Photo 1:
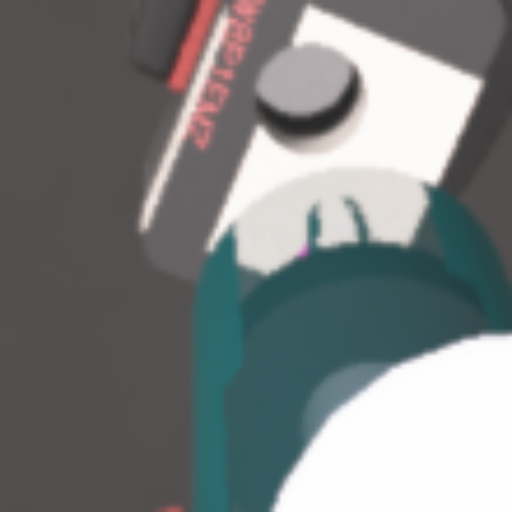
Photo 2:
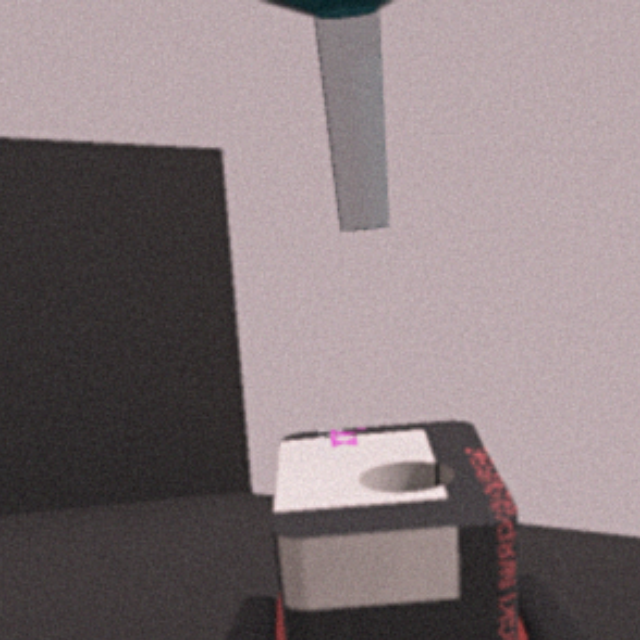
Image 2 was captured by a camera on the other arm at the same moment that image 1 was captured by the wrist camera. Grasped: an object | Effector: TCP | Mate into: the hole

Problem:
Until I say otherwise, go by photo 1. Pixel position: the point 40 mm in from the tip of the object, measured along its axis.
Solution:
(377, 455)

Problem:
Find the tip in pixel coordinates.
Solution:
(335, 223)

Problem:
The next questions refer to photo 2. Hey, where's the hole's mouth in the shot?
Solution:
(406, 476)

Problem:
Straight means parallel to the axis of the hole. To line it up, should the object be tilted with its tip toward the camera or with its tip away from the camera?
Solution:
Tilt it 4° with its tip away from the camera.

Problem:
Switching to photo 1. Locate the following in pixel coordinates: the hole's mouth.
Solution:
(311, 99)

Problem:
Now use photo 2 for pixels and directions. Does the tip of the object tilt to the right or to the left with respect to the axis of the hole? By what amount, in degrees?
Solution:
Right, 1°

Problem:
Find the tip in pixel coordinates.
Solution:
(364, 229)

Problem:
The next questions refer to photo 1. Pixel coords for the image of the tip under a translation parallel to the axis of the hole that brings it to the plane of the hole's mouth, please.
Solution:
(317, 156)

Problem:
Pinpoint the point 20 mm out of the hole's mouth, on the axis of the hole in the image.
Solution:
(327, 156)

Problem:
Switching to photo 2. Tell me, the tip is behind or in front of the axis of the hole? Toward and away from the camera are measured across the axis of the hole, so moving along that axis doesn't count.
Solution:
Behind

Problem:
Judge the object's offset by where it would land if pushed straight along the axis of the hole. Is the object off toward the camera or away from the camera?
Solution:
away from the camera

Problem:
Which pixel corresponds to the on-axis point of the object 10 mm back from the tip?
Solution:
(353, 100)

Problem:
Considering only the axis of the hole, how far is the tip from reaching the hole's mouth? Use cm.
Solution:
2.15 cm

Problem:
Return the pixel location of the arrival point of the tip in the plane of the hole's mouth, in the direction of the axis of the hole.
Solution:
(379, 465)

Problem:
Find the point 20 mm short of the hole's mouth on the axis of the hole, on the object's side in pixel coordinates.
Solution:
(394, 250)
